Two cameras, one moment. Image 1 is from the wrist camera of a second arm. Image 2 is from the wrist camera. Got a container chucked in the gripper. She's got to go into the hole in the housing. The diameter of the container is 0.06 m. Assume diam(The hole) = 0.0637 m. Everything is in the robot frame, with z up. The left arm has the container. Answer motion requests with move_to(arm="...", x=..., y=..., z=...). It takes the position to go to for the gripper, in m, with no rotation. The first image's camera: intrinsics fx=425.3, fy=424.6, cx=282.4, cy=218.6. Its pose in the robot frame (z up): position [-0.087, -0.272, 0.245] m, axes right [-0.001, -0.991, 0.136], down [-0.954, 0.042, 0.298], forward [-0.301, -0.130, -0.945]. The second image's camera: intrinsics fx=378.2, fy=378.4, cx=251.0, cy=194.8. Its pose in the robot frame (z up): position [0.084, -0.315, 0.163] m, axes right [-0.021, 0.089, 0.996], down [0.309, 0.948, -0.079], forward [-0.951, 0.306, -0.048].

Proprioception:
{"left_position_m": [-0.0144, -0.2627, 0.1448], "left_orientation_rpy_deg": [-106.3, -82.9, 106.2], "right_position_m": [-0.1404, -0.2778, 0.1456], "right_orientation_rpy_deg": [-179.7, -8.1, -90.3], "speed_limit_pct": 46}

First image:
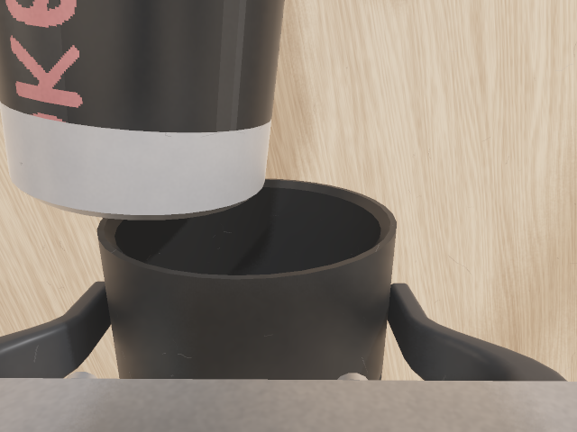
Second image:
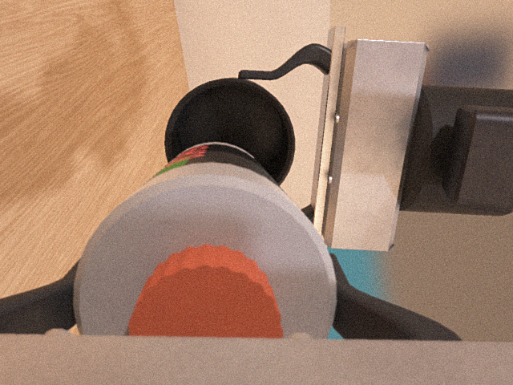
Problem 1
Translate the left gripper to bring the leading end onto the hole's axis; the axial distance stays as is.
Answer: move_to(arm="left", x=-0.0148, y=-0.2882, z=0.1552)

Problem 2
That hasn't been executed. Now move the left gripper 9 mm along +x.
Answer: move_to(arm="left", x=-0.0054, y=-0.2627, z=0.1448)
